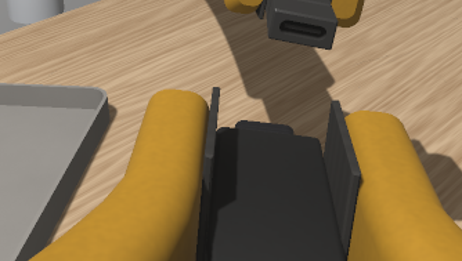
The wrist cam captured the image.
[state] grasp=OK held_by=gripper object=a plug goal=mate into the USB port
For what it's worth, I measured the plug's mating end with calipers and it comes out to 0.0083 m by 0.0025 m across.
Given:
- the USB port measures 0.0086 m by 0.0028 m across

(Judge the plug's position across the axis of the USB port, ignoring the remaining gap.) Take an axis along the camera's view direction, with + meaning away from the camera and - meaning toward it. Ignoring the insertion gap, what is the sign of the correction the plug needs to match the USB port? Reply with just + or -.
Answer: -

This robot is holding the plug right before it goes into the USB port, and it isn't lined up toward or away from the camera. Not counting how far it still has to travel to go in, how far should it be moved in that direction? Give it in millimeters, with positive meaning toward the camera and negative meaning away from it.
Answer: +3.4 mm

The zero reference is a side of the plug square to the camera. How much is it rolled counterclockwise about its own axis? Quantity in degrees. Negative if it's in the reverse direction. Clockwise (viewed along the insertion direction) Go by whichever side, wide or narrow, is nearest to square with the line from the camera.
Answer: -8

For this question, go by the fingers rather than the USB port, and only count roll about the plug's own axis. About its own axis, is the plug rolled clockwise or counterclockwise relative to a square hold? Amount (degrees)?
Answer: 0 deg

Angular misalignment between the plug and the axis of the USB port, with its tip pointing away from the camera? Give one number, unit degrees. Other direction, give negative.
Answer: 0
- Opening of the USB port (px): [303, 30]
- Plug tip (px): [264, 129]
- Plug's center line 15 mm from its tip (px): [267, 194]
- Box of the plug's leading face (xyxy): [235, 119, 293, 139]
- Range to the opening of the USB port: 11.5 cm
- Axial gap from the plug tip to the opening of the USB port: 27.7 mm
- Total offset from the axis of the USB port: 8.9 mm
